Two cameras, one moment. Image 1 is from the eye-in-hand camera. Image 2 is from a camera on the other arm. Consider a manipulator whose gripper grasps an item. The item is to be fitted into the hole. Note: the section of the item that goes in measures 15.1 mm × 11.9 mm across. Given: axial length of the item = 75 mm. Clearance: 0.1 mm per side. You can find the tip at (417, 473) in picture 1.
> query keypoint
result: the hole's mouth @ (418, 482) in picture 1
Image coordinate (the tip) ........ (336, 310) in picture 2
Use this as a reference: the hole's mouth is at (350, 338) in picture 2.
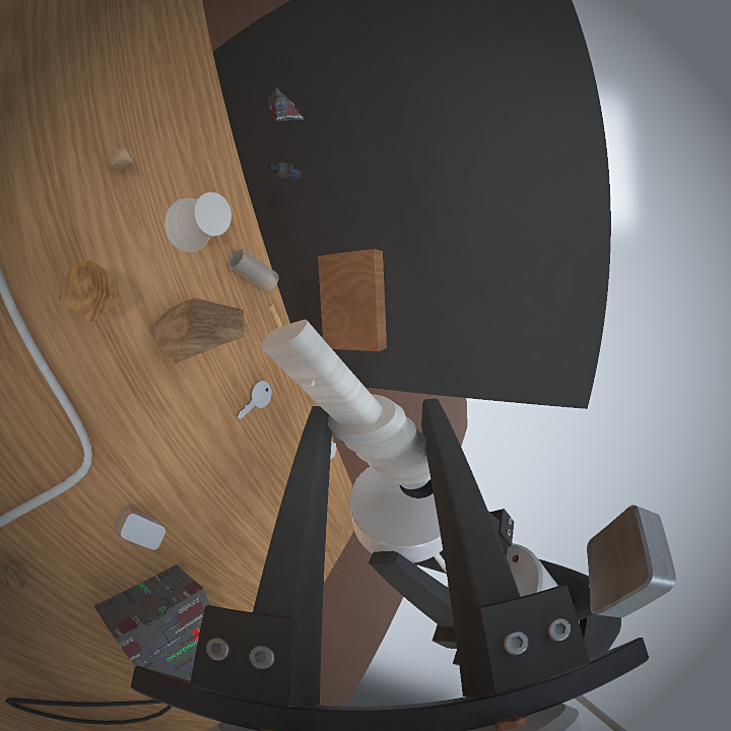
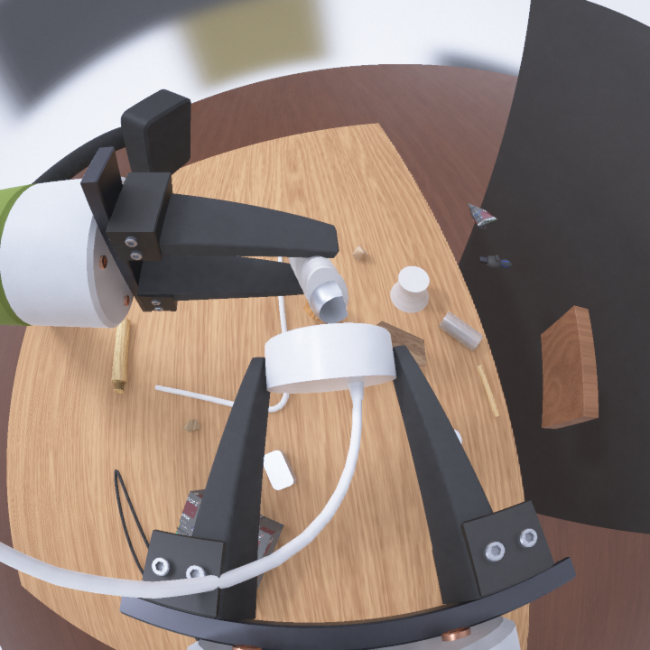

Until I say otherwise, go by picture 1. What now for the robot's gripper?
Swing the item's back end 27° to the right and 12° away from the viewer, pivoting on its tip. Roll it 8° anticlockwise, as seen from its back end. Shift the item 1.0 mm to the right and 4.0 mm away from the viewer. Then push it straight in.
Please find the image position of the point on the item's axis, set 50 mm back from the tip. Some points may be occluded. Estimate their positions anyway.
(340, 395)
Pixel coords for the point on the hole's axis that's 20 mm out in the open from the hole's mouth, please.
(421, 450)
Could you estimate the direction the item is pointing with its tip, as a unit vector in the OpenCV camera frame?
[0.53, 0.65, 0.54]
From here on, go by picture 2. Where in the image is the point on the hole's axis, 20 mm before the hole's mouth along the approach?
(344, 287)
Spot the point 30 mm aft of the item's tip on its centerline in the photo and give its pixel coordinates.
(311, 267)
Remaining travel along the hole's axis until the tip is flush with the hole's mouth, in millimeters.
11.3 mm
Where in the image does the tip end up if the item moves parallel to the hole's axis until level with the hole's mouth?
(339, 339)
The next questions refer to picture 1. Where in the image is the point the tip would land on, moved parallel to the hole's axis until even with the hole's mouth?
(415, 490)
